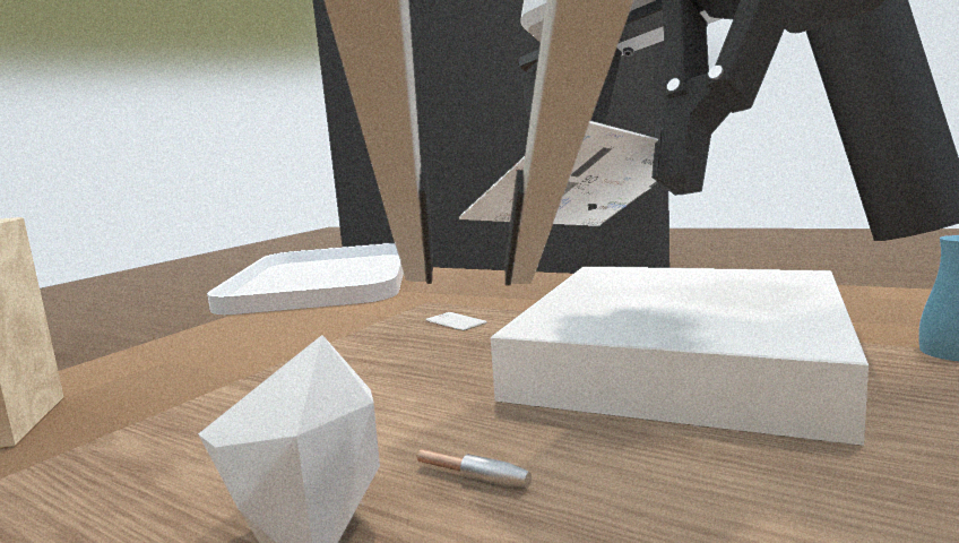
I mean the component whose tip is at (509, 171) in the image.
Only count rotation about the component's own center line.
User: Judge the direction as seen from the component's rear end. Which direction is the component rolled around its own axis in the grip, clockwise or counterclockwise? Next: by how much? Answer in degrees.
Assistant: clockwise, 26°
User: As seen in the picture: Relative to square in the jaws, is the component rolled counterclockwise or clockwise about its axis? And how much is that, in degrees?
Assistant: counterclockwise, 26°
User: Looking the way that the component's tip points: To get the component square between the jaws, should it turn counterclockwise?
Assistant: yes
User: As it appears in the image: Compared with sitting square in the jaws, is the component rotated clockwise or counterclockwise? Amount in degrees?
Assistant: counterclockwise, 26°
